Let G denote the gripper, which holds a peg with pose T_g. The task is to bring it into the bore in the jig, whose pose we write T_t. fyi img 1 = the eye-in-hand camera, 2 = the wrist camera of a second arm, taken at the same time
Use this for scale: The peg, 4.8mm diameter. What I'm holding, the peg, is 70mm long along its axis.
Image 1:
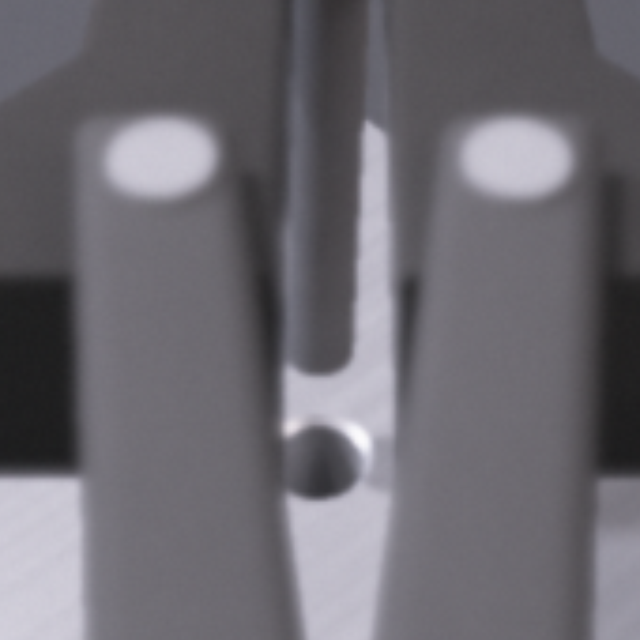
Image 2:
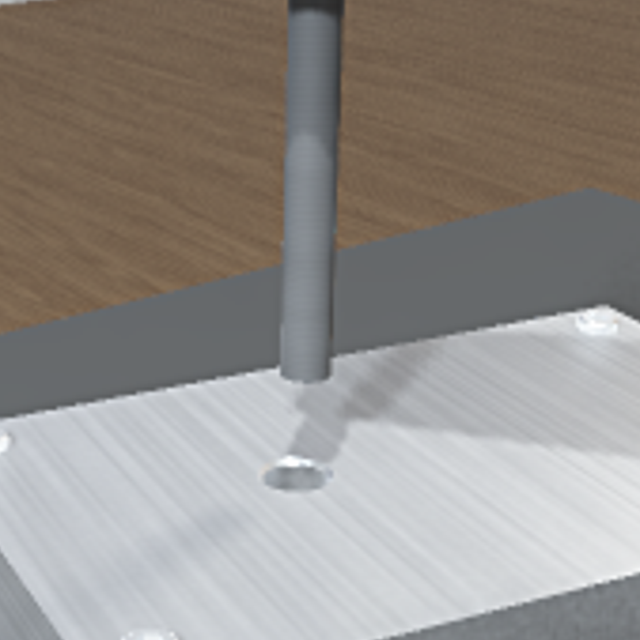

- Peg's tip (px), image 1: [318, 348]
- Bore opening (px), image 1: [318, 457]
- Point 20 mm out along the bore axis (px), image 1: [317, 234]
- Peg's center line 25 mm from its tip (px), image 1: [329, 50]
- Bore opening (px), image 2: [295, 474]
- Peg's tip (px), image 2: [305, 373]
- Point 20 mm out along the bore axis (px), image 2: [298, 282]
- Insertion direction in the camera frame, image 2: [0.03, 0.92, 0.39]
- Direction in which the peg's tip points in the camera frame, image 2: [0.02, 0.93, 0.36]
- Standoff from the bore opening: 10.8 mm
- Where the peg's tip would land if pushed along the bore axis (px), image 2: [303, 475]
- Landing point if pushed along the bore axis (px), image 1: [319, 466]

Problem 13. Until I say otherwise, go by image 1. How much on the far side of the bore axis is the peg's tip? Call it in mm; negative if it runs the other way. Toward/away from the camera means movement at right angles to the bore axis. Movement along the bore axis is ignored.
-0.8

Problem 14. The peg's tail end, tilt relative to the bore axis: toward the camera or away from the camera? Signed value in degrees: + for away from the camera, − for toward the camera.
-0.1

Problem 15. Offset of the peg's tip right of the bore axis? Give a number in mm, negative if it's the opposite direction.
0.0
